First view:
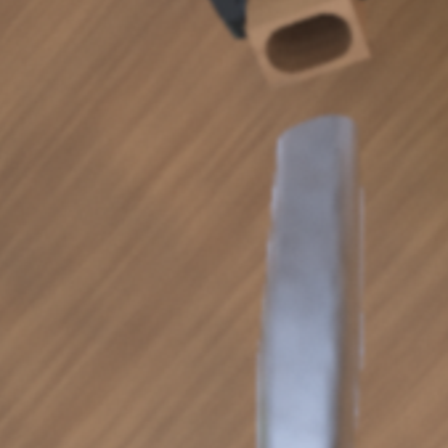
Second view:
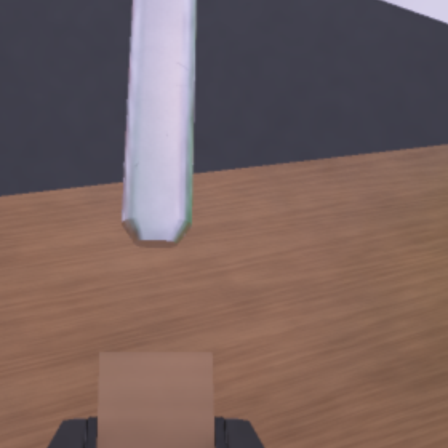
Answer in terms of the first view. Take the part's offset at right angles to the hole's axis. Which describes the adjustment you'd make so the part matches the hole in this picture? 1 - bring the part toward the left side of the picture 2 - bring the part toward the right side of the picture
1
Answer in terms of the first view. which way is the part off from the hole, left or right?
right
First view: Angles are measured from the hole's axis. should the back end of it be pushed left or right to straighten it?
right
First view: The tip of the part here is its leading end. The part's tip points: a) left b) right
b
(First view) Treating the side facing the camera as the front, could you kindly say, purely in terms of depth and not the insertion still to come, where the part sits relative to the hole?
Behind it
